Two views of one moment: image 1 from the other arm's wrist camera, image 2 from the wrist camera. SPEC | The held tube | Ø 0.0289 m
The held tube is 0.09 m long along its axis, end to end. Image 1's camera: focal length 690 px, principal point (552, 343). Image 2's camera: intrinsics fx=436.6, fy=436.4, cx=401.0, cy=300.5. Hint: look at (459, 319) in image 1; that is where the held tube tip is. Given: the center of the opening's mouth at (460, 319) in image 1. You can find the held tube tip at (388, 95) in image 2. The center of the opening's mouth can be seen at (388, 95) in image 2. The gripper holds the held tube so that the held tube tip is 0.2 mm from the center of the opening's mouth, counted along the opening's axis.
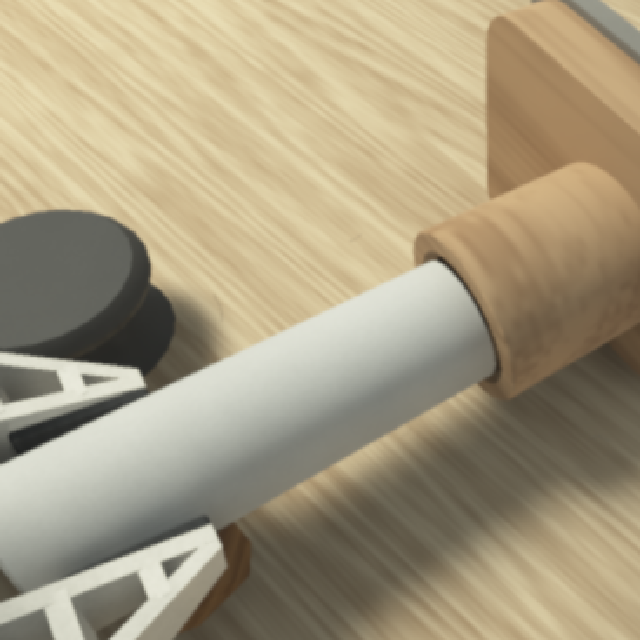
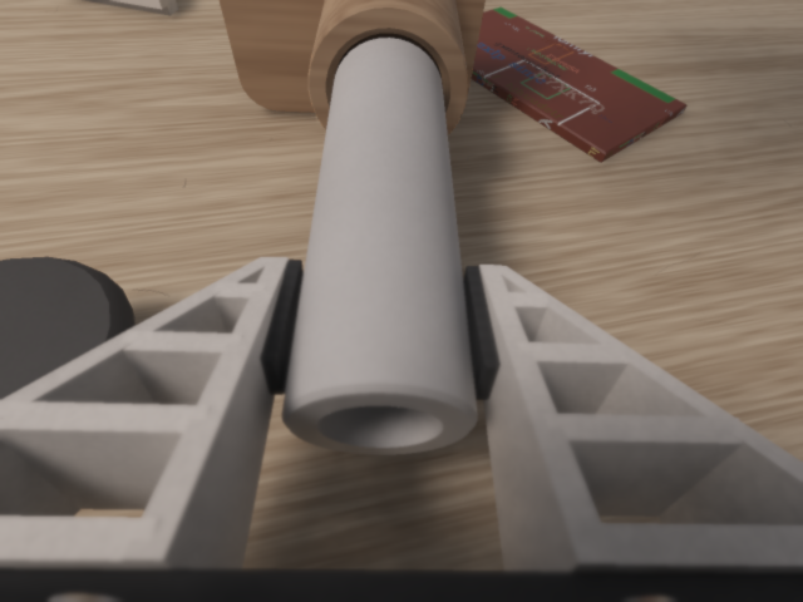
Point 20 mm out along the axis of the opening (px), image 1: (380, 360)
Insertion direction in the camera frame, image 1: [0.80, -0.46, 0.38]
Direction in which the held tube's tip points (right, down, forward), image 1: [0.80, -0.46, 0.38]
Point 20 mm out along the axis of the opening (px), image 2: (386, 141)
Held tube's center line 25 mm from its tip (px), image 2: (386, 154)
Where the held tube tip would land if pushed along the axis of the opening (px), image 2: (388, 95)
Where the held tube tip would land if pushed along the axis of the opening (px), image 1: (460, 319)
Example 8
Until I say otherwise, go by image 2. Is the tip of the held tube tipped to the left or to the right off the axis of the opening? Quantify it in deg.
0°
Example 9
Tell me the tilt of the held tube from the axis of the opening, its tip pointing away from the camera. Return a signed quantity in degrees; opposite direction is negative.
0
